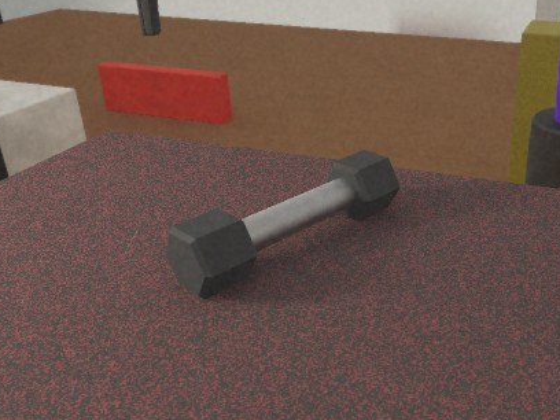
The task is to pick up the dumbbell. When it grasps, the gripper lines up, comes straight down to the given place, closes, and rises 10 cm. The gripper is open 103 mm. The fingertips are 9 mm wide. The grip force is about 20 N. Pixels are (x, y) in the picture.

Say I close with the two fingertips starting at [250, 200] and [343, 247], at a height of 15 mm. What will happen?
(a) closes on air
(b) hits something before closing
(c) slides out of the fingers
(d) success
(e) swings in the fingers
d
